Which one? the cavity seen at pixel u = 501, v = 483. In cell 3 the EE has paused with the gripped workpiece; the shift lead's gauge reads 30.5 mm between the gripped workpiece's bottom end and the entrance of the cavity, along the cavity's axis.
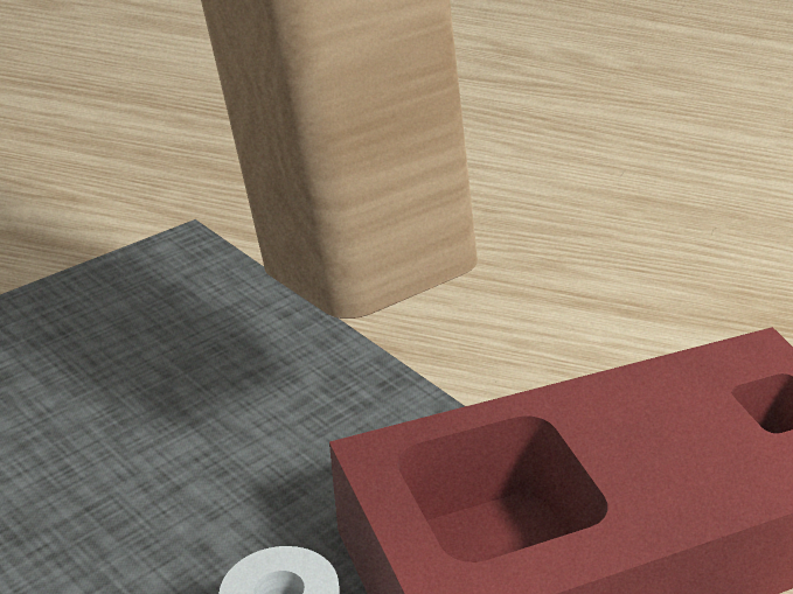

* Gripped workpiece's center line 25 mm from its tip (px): [351, 153]
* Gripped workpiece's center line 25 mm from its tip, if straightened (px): [365, 158]
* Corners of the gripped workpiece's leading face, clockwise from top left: [257, 266], [393, 215], [487, 264], [344, 325]
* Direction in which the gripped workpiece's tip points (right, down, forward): [0.04, 0.80, 0.60]

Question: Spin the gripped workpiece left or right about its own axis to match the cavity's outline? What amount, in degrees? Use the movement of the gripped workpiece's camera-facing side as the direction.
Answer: 15° left

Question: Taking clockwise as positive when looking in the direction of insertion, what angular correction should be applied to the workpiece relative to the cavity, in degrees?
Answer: 15°
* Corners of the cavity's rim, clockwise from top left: [388, 451], [542, 409], [619, 517], [453, 570]

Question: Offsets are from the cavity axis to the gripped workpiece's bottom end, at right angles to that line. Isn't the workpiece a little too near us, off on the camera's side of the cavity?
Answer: No

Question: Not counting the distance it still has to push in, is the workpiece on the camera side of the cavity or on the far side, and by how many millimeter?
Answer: On the far side, 36 mm.

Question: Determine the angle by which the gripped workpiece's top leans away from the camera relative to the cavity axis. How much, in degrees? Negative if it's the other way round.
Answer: 6

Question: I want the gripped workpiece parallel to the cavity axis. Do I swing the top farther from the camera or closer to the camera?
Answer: Closer
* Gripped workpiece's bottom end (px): [371, 265]

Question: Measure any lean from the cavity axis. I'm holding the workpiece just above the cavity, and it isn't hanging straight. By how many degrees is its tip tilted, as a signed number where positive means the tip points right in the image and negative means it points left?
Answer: 6°
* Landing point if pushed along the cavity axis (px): [377, 377]

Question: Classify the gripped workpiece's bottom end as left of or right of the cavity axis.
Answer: Left

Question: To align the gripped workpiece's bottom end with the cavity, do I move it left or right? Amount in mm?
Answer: 27 mm right
